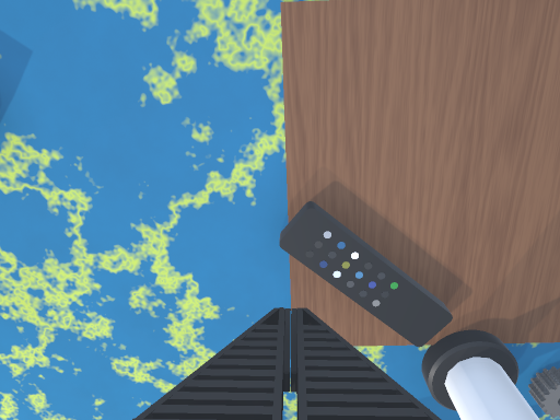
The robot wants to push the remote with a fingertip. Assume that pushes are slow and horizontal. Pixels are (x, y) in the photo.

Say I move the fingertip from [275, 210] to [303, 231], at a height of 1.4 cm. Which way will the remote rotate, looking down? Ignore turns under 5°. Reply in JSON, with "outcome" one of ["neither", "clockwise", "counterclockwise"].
{"outcome": "neither"}

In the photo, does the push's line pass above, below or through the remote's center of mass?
Through it

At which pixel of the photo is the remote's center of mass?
[366, 277]
